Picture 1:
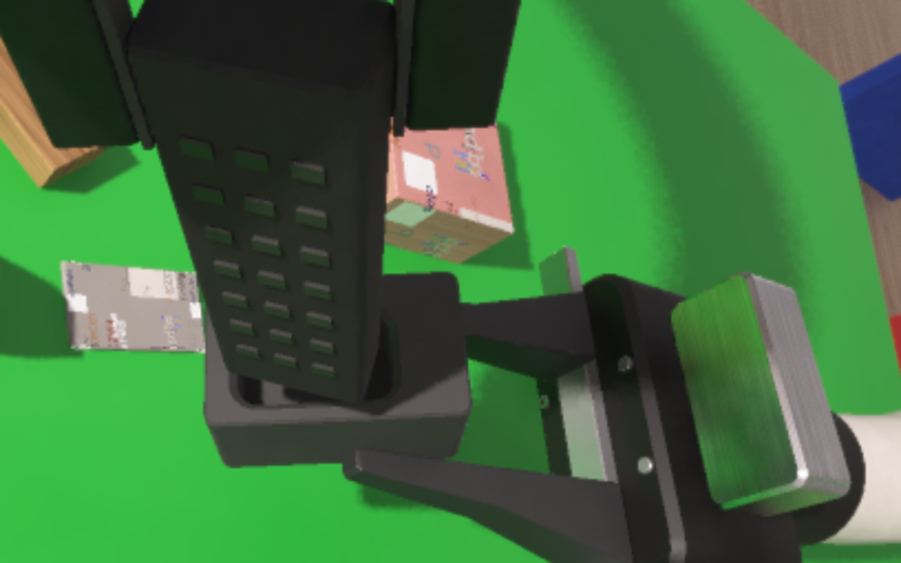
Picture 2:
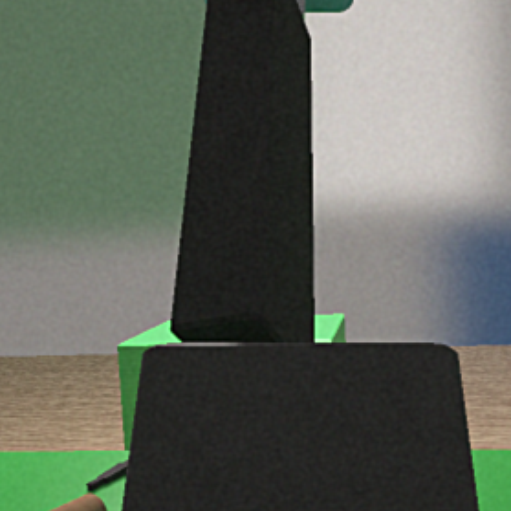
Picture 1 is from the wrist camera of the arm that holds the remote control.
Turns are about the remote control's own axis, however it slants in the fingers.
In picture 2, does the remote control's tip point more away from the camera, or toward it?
toward
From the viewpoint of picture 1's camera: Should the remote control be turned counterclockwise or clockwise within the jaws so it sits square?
counterclockwise
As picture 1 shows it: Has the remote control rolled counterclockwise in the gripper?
no
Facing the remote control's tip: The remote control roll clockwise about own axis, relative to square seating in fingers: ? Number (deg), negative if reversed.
-18.0
